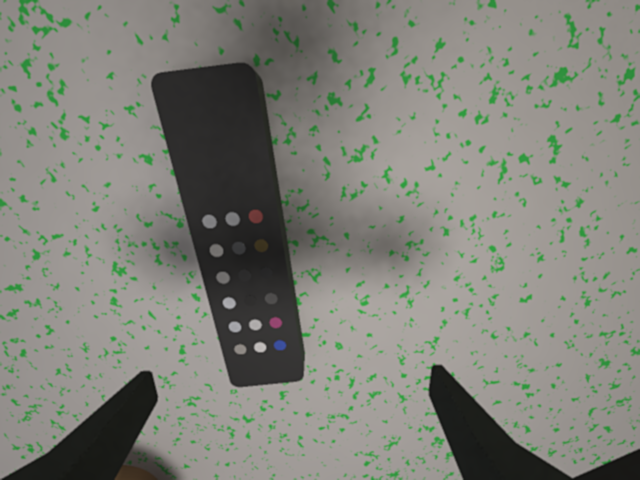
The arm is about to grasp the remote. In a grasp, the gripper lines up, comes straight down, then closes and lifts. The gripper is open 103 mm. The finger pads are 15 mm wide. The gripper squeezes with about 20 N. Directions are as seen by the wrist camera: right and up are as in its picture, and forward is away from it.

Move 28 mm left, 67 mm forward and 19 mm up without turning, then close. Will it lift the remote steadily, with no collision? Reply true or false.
true

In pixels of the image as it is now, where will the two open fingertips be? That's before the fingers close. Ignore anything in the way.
(171, 297) and (343, 294)

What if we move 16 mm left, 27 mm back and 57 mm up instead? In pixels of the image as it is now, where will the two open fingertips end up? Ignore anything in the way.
(44, 230) and (409, 224)

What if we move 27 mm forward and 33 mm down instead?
(187, 427) and (408, 422)

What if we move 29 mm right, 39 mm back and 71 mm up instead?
(186, 170) and (607, 164)

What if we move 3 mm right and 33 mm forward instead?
(199, 351) and (410, 347)
